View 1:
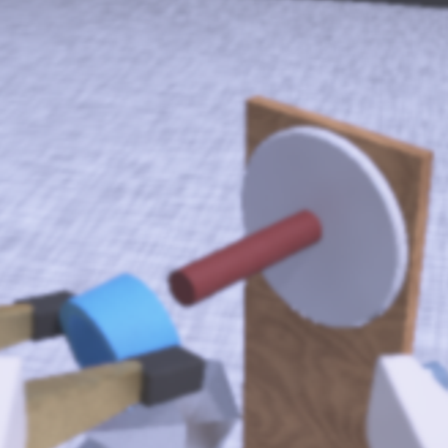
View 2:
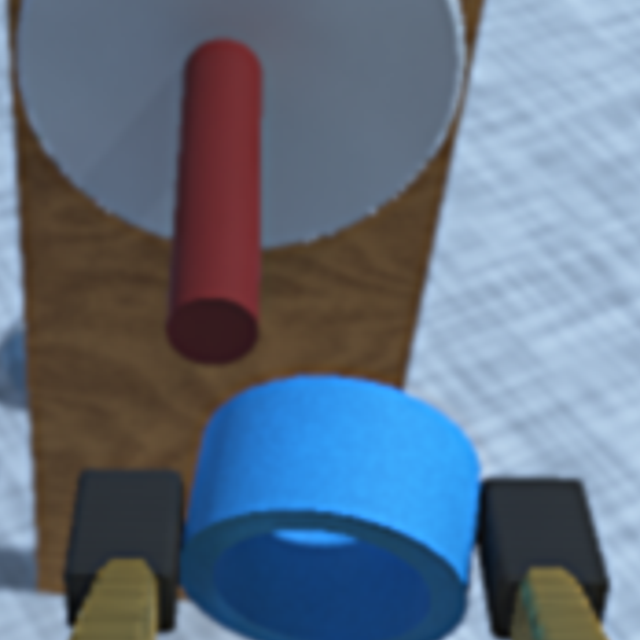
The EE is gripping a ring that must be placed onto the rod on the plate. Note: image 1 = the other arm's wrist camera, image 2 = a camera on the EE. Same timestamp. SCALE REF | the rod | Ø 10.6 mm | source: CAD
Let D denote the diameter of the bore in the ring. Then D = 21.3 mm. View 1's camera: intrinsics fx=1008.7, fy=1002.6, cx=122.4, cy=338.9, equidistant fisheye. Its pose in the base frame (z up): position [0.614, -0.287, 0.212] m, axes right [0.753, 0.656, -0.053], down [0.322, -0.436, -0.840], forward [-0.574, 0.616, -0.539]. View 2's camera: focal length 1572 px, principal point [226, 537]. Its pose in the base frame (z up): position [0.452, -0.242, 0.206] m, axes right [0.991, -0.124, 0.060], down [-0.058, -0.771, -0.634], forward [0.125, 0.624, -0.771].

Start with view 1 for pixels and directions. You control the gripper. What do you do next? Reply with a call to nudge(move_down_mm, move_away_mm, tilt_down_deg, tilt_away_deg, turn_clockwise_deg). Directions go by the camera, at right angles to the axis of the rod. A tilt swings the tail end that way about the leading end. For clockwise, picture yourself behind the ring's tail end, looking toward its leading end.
nudge(-4.9, 13.2, -2, -11, 0)

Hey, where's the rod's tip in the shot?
[181, 289]

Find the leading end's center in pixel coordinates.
[149, 327]

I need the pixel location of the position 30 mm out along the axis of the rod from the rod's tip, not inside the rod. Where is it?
[89, 333]

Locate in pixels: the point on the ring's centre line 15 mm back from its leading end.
[95, 356]

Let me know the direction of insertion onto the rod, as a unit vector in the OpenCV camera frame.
[0.76, -0.38, 0.53]

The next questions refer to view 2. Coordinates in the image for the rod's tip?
[212, 332]

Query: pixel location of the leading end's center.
[340, 462]

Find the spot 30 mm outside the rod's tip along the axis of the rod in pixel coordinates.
[204, 537]

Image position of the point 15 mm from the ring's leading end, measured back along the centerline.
[321, 588]

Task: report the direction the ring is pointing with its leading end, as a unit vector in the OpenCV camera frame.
[0.16, -0.84, 0.52]

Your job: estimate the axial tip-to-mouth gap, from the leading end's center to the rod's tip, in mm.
22.8 mm

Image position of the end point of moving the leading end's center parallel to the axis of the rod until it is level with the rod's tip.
[335, 310]

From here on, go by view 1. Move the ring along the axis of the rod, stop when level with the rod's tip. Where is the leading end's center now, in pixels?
[218, 292]

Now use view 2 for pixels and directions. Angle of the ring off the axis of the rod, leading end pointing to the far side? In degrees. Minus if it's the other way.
-8

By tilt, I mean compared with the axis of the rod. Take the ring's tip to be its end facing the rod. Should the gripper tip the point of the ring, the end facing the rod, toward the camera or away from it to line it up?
Away from it
